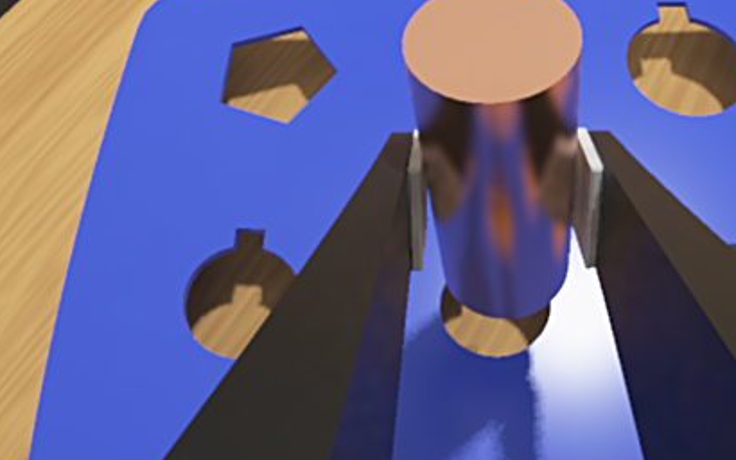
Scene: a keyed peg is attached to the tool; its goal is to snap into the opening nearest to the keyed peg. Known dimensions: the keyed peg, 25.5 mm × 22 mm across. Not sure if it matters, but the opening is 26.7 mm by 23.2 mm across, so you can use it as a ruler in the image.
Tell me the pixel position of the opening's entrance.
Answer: (495, 303)

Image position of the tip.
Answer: (506, 263)

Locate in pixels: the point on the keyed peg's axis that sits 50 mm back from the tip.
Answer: (493, 59)

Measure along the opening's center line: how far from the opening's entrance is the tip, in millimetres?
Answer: 26.8 mm

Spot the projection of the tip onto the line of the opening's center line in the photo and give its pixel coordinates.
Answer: (501, 251)

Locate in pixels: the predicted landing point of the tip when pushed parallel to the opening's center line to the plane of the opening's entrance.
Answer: (499, 314)

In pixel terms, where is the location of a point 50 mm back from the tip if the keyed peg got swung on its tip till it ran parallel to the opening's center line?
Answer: (525, 95)

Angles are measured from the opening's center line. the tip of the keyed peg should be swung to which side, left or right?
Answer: left

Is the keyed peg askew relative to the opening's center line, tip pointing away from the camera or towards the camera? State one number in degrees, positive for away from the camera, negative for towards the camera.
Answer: -6

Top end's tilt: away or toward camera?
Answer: away

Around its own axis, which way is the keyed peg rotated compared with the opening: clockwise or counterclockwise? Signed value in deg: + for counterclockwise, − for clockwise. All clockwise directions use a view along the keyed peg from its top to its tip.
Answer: -1

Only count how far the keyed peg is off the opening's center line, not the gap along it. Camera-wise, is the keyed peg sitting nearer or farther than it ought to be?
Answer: nearer

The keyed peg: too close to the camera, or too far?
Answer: Too close
